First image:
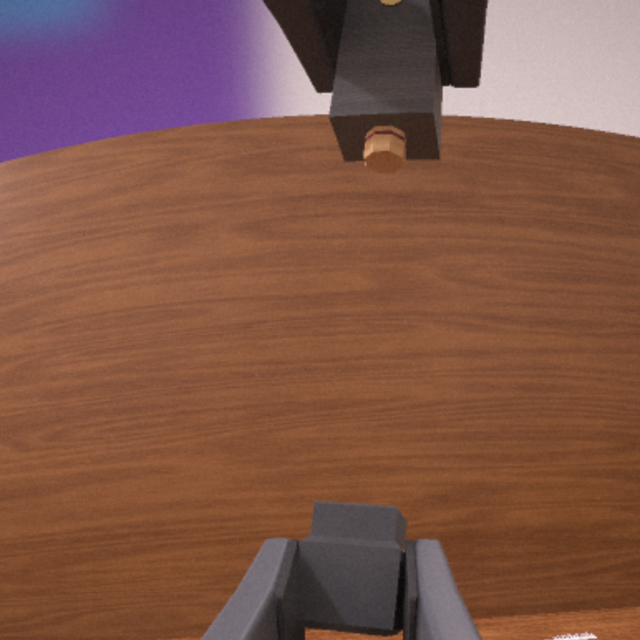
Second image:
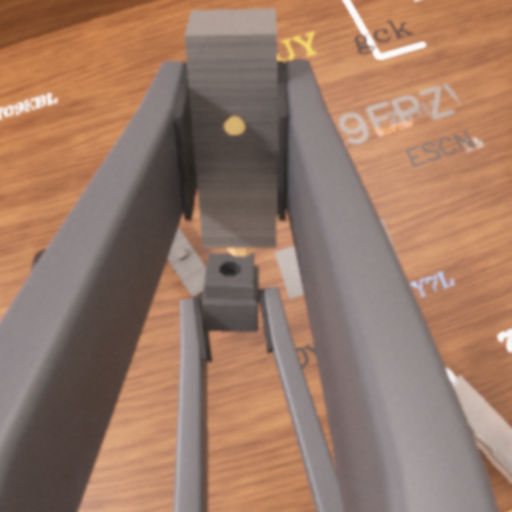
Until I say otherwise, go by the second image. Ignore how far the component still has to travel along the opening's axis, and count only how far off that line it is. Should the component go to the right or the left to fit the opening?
It should go to the left.

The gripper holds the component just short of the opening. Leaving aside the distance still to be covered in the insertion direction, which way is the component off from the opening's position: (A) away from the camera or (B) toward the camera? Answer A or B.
B

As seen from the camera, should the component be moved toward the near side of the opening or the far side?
far
